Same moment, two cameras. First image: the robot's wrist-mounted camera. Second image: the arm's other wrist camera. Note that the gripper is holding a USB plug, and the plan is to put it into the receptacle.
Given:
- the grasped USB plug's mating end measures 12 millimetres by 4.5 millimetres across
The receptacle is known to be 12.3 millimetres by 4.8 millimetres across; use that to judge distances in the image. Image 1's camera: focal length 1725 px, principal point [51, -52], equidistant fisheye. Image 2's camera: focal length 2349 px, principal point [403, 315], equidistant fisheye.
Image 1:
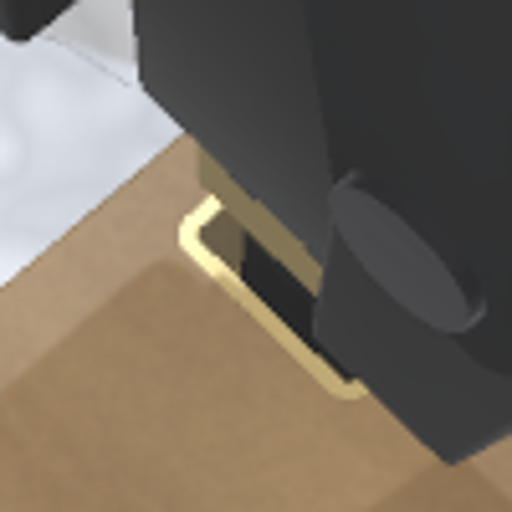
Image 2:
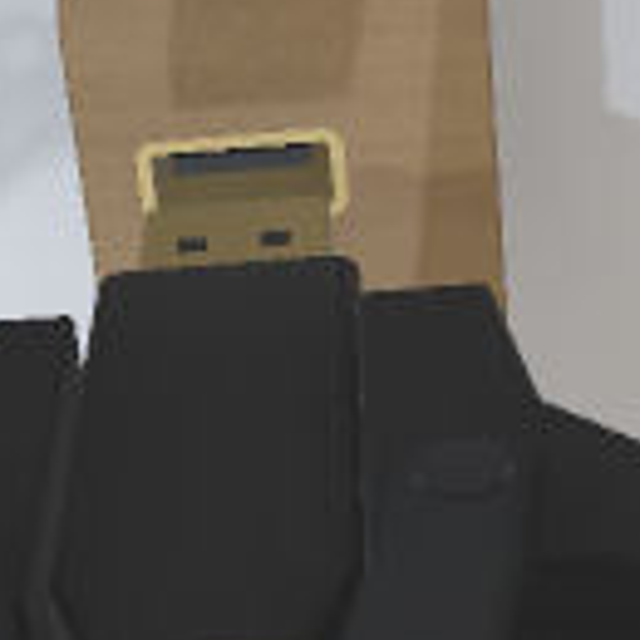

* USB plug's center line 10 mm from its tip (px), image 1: [319, 151]
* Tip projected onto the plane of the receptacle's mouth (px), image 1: [301, 282]
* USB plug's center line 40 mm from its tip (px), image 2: [216, 599]
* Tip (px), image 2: [240, 230]
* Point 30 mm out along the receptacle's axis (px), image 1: [333, 18]
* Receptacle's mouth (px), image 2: [242, 178]

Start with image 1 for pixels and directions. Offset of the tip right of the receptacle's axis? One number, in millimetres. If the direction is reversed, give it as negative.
0.1
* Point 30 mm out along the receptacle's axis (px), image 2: [226, 415]

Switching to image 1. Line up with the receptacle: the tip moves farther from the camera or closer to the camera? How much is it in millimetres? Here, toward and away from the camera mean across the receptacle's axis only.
Farther, 0.1 mm
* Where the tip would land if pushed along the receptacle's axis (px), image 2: [244, 179]
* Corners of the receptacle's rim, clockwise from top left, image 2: [149, 155], [329, 140], [335, 202], [158, 217]
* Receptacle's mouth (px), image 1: [301, 280]
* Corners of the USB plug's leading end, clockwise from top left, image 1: [195, 182], [258, 127], [423, 282], [361, 341]
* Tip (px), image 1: [308, 232]

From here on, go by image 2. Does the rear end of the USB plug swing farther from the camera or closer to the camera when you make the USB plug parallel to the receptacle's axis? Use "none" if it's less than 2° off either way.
none
